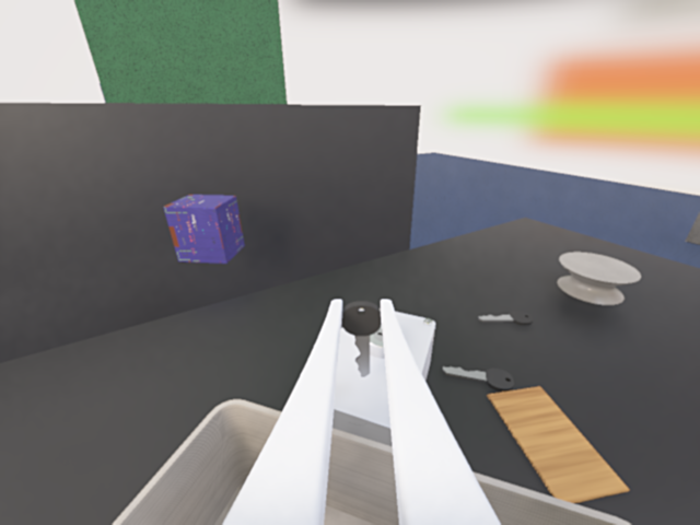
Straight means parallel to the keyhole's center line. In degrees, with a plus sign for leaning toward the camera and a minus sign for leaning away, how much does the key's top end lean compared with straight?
+5°
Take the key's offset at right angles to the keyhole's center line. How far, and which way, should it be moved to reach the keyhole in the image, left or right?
12.1 mm right
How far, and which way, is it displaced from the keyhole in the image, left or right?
12.1 mm left
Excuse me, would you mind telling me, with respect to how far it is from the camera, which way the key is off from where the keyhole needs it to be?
Too near the camera
